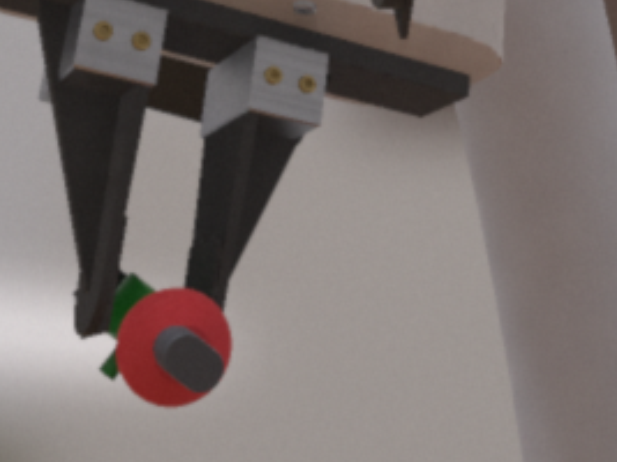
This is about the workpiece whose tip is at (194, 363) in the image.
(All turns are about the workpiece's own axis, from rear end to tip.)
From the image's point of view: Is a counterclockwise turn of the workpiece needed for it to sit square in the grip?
Yes

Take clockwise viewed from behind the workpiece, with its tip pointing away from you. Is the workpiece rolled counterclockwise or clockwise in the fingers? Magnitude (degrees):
26 degrees counterclockwise

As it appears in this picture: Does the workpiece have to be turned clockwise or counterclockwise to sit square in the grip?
Counterclockwise
